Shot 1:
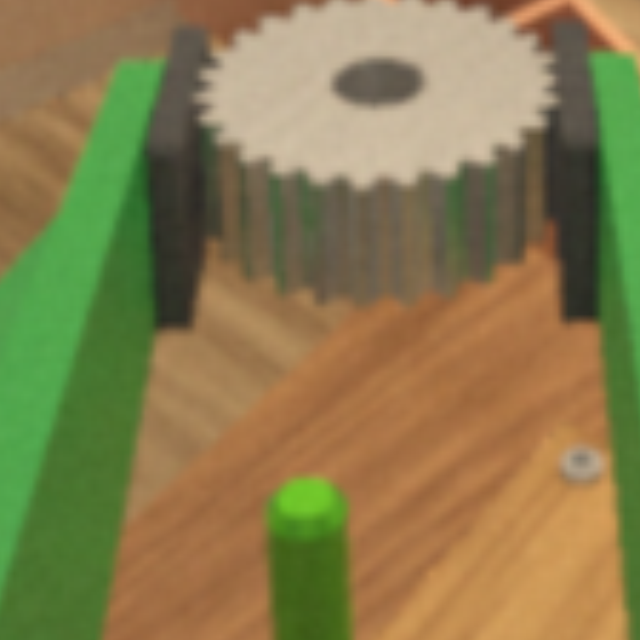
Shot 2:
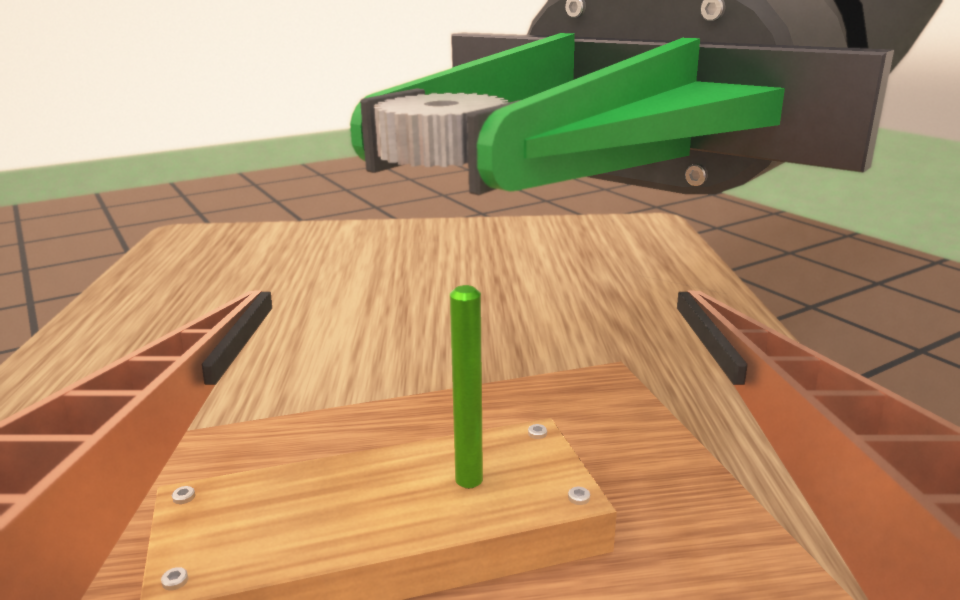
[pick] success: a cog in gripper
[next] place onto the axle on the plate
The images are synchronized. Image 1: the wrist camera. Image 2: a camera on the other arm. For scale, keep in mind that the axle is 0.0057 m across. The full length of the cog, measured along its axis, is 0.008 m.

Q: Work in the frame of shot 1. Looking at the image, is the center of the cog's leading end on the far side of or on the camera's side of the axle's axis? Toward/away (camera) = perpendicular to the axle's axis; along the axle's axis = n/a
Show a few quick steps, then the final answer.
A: Shot 1: leading end at (381, 197), axle at (305, 497)
Shot 2: leading end at (443, 151), axle at (465, 289)
Let g be the gap along the axis, d the offset away from shot 1's camera, and s the offset to the right in shot 1
s ≈ 5.7 mm
In shot 1 it looks 16.7 mm out along the axis: 0.76 g + 0.65 d - 0.02 s = 16.7
In shot 2 it looks 23.9 mm out along the axis: 0.92 g - 0.31 d + 0.24 s = 23.9
Solving: g = 23.8 mm, d = -2.0 mm
Final answer: camera's side
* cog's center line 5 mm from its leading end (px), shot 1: (379, 126)
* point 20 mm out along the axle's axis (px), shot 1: (293, 236)
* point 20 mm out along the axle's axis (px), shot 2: (462, 180)
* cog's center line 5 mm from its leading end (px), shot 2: (442, 122)
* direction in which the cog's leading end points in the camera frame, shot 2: [0.03, 0.91, 0.41]
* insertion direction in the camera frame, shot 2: [0.01, 0.91, 0.41]
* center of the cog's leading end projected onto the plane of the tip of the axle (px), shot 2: (447, 278)
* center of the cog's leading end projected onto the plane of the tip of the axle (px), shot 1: (392, 512)
